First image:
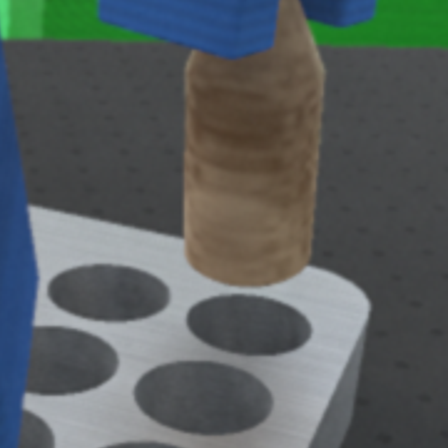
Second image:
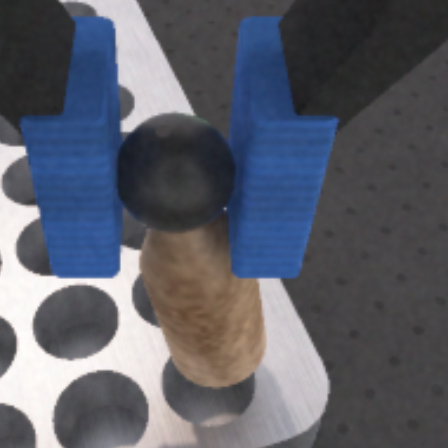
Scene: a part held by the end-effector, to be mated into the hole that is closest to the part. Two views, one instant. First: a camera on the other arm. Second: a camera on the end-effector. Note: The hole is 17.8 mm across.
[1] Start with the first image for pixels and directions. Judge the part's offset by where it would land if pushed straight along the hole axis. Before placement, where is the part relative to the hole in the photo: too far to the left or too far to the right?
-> It's too far to the left.
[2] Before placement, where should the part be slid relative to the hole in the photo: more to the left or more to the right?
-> It should be slid more to the right.
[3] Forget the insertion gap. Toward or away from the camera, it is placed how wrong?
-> Too far away from the camera
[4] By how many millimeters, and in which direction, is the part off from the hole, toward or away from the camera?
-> 2.9 mm away from the camera
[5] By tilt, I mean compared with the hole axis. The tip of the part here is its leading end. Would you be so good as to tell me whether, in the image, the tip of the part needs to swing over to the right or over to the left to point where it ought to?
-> It needs to swing 3° over to the left.
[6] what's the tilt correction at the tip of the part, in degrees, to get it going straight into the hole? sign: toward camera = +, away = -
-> +7°
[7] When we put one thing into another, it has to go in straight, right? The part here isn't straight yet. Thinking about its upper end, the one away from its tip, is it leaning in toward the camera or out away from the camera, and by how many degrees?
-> In toward the camera, 7 degrees.
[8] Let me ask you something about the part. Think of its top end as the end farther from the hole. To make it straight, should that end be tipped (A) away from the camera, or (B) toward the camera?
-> A
